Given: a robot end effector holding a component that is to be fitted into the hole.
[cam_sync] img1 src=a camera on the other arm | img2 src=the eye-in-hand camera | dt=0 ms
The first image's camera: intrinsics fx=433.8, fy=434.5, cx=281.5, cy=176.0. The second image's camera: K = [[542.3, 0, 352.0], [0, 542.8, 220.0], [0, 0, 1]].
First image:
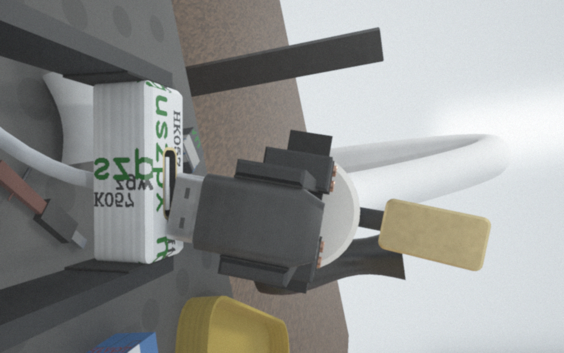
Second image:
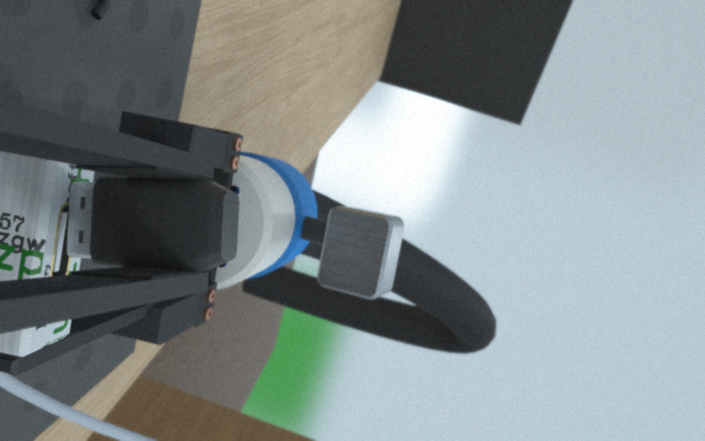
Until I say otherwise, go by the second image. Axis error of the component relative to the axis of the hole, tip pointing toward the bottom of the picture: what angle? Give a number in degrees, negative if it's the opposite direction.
8

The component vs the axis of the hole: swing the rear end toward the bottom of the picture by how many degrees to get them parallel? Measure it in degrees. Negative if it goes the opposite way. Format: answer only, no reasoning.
8

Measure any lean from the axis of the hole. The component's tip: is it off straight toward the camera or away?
Away, by 10°.

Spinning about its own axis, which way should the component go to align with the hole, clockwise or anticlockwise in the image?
It should go anticlockwise.

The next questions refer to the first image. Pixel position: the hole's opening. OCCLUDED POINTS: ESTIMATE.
(170, 183)

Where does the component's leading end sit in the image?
(174, 205)

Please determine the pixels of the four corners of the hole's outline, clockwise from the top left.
(164, 149), (175, 150), (175, 215), (164, 218)

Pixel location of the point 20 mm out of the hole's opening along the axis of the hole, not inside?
(234, 183)

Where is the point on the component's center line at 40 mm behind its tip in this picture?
(312, 230)

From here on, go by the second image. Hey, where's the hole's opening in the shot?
(64, 242)

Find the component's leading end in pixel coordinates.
(76, 219)

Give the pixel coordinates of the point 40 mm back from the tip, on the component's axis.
(221, 225)

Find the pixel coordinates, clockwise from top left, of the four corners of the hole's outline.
(62, 205), (77, 204), (65, 277), (50, 281)

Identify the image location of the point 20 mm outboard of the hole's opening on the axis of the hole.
(139, 258)

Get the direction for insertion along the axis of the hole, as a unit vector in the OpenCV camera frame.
[-0.98, -0.20, 0.06]

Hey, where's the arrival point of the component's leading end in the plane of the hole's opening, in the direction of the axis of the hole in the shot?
(69, 218)

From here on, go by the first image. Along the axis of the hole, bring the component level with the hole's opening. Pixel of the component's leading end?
(168, 205)

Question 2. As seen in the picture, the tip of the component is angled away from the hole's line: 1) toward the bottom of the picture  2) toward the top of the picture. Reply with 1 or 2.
2

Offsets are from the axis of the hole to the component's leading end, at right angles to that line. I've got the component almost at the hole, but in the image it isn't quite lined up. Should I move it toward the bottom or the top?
top

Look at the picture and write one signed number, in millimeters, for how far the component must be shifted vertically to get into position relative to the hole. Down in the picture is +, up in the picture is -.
-6.3 mm
